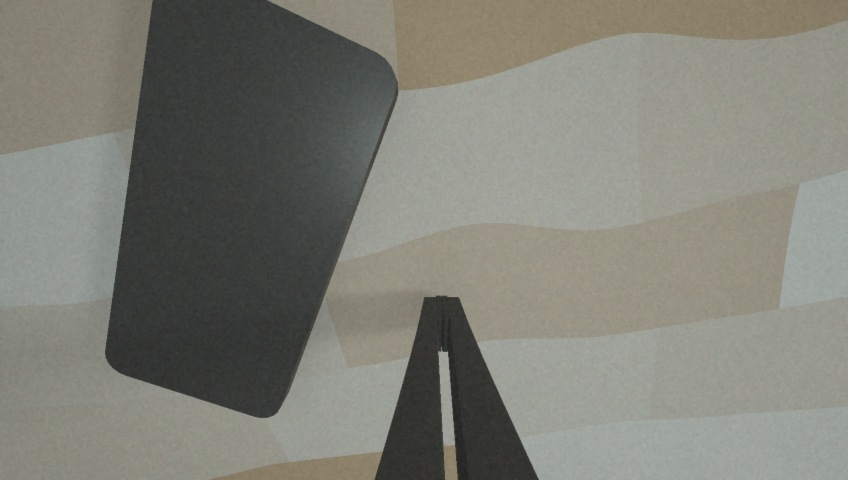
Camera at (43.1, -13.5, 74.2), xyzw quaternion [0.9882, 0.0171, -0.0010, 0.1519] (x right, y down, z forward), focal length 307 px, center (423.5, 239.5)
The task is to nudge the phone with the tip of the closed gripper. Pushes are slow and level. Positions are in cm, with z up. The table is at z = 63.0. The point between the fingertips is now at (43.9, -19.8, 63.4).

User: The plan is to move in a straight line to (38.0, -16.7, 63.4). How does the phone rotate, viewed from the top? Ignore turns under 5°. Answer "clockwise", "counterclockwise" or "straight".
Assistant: counterclockwise
